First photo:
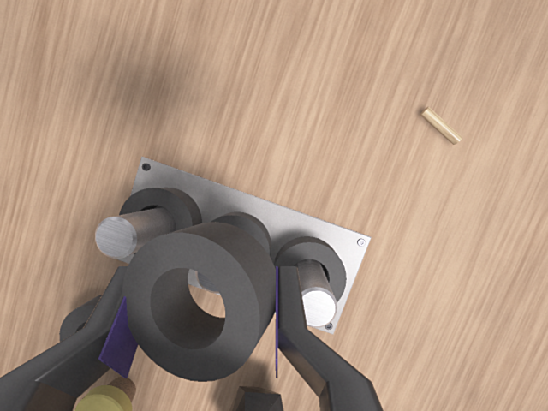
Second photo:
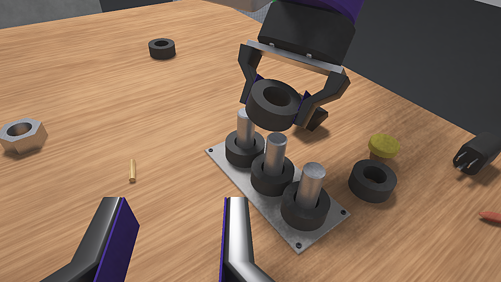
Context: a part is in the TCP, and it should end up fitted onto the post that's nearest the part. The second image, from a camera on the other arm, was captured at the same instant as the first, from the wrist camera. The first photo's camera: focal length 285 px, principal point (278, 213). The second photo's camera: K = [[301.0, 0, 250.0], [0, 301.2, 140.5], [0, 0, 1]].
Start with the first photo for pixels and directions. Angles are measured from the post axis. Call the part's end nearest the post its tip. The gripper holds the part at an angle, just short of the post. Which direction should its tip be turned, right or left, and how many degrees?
Left, 14 degrees

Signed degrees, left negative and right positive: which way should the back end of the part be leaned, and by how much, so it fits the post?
+14°

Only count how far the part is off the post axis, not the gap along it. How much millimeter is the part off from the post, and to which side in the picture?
8 mm to the right

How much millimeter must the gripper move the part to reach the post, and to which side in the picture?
8 mm to the left

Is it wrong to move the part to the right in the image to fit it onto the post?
Yes

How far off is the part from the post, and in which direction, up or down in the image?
5 mm up
